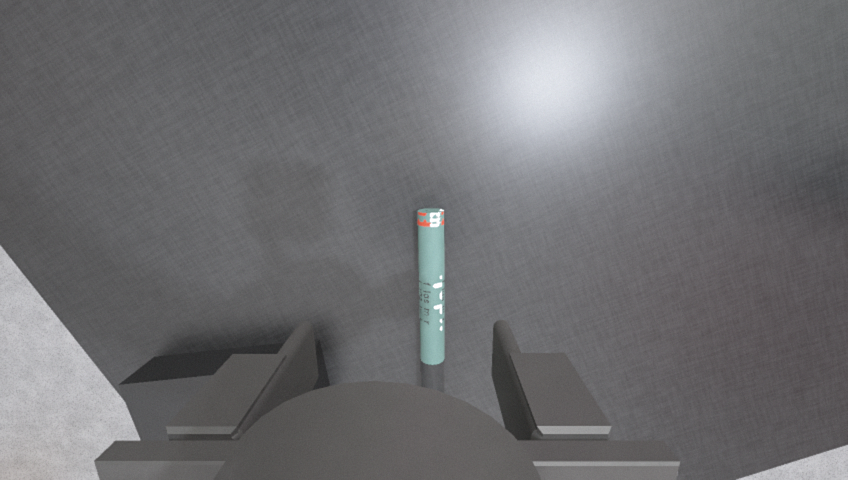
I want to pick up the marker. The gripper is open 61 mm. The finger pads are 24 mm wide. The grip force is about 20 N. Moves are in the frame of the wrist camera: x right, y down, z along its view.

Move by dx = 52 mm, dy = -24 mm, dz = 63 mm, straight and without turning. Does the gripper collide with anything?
No

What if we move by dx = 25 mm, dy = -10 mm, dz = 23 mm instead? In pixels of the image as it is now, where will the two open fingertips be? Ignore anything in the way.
(394, 309) and (542, 308)

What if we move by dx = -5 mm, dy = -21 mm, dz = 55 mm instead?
(338, 274) and (460, 272)

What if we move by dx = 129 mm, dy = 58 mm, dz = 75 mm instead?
(587, 411) and (698, 411)

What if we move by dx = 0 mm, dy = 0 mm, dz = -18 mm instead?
(299, 368) and (503, 367)

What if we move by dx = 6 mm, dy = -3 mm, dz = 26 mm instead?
(349, 324) and (494, 323)
